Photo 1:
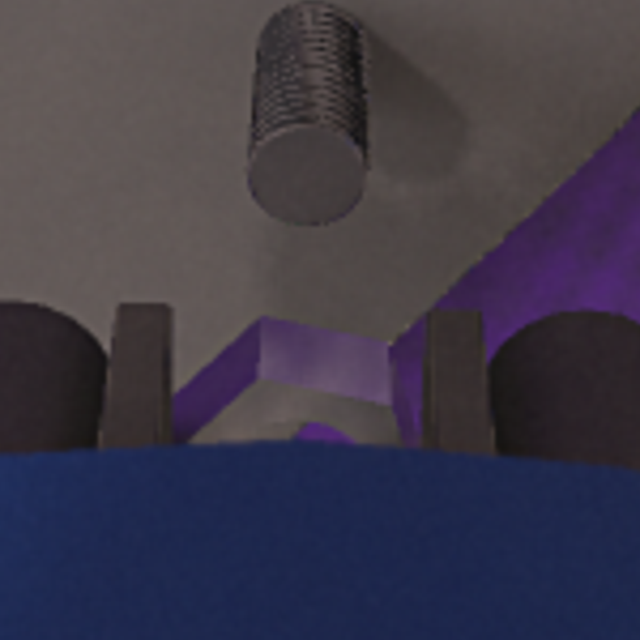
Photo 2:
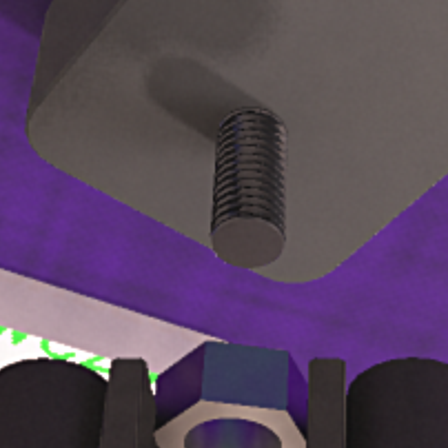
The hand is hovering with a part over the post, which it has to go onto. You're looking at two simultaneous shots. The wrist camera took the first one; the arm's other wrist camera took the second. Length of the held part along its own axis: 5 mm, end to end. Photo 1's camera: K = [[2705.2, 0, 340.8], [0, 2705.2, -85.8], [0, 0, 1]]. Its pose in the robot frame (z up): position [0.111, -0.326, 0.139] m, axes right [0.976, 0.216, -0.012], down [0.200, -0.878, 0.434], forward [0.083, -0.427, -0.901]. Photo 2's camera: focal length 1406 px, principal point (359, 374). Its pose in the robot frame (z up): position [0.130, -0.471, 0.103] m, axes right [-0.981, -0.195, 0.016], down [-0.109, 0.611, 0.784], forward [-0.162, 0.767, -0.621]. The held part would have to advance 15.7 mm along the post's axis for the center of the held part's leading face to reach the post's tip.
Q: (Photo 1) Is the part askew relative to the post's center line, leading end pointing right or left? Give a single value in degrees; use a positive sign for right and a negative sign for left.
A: -1
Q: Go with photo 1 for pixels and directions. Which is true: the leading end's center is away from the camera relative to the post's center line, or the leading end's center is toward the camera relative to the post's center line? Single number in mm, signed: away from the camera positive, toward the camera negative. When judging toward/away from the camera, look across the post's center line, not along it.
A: 3
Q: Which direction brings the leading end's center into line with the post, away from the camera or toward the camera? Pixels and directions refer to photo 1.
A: Toward
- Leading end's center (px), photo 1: (298, 417)
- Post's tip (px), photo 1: (307, 177)
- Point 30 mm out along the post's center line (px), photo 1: (288, 588)
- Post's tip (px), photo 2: (247, 244)
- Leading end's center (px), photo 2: (236, 383)
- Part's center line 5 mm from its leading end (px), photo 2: (233, 444)
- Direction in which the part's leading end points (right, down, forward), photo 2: [0.00, -0.81, 0.59]
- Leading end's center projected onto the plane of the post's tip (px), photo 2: (244, 220)
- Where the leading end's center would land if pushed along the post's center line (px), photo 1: (307, 222)
